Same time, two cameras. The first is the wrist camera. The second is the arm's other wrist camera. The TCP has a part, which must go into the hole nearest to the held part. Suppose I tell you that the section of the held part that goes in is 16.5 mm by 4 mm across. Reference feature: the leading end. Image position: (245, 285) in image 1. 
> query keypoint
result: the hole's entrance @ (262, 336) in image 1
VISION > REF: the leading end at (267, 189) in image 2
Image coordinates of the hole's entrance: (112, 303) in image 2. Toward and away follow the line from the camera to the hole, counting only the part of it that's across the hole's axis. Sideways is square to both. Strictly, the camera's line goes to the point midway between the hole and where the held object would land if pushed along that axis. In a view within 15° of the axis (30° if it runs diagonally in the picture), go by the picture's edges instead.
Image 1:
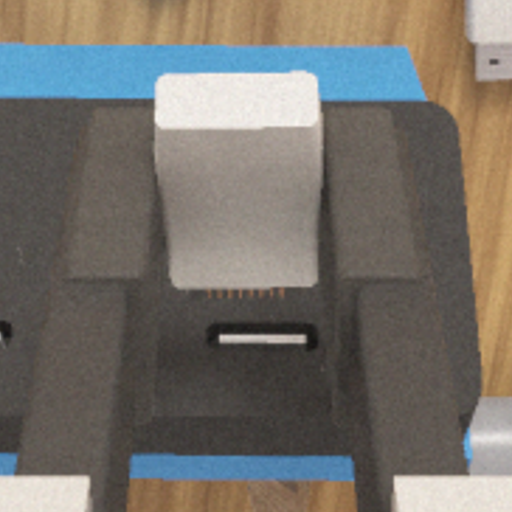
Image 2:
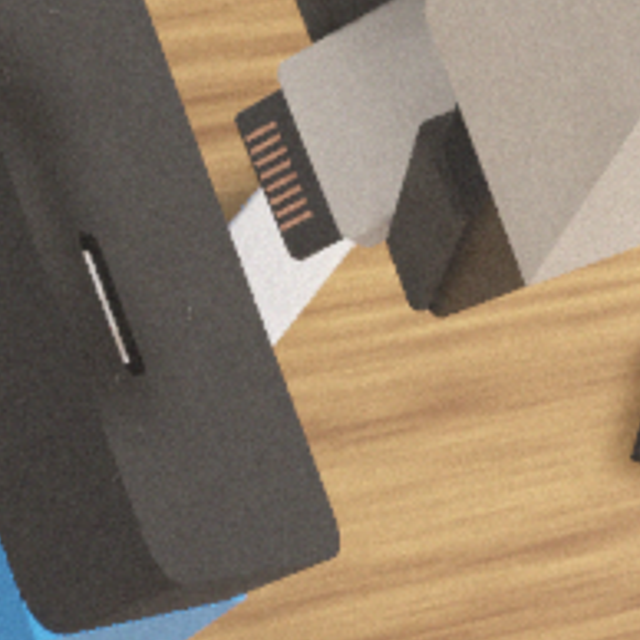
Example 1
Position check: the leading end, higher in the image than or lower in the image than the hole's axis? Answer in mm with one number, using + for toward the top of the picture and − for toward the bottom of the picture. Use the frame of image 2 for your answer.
3.2

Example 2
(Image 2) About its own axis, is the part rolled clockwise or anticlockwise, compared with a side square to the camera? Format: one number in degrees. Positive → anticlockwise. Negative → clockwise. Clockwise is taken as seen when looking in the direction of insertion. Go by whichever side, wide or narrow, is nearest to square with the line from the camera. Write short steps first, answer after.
Across its leading end, its midline runs from (237, 116) to (296, 262)
Square to the camera, that would run from (230, 114) to (302, 261)
So it's rolled about 17° clockwise
=> -17

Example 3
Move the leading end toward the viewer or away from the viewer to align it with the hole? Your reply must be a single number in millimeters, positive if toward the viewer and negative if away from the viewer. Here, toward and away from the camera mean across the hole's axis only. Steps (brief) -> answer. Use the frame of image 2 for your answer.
Image 2: leading end at (267, 189), hole at (112, 303)
Image 1: leading end at (245, 285), hole at (262, 336)
Let g be the gap along the axis, d the offset away from image 2's camera, and s the offset downward in image 2
s ≈ -3.2 mm
In image 2 it looks 19.9 mm out along the axis: 0.91 g + 0.41 d = 19.9
In image 1 it looks 6.8 mm out along the axis: 0.41 g + 0.87 d + 0.28 s = 6.8
Solving: g = 22.7 mm, d = -1.9 mm
=> -1.9

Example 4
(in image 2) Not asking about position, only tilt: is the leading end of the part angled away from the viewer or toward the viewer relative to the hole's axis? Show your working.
If it were straight, the part would be seen about 72° from end-on
It's seen about 74° from end-on
Its back end leans 74 - 72 = 2° away from the viewer, so its leading end points toward the viewer
=> toward

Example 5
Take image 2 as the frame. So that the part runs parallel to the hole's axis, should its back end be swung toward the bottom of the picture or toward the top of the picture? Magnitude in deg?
1 degree down
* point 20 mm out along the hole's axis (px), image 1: (264, 277)
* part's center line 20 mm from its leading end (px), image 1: (242, 210)
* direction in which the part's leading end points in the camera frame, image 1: [0.03, 0.61, 0.79]
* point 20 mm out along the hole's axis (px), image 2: (264, 225)
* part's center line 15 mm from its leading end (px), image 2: (393, 119)
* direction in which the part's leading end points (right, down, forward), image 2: [-0.85, 0.35, 0.39]
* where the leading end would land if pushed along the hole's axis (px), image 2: (93, 280)
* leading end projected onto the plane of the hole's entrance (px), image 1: (245, 351)
